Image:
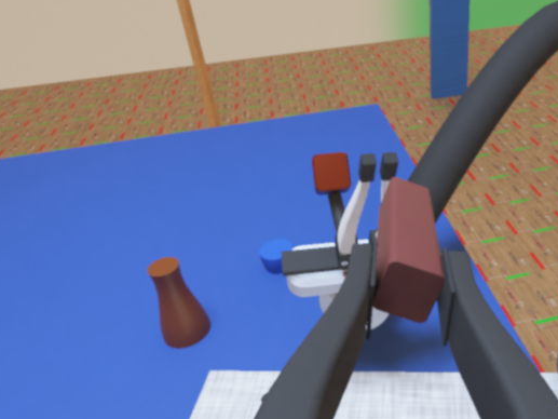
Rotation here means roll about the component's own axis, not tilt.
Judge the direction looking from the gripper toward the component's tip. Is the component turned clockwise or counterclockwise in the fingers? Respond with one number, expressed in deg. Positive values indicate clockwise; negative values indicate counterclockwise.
15.5
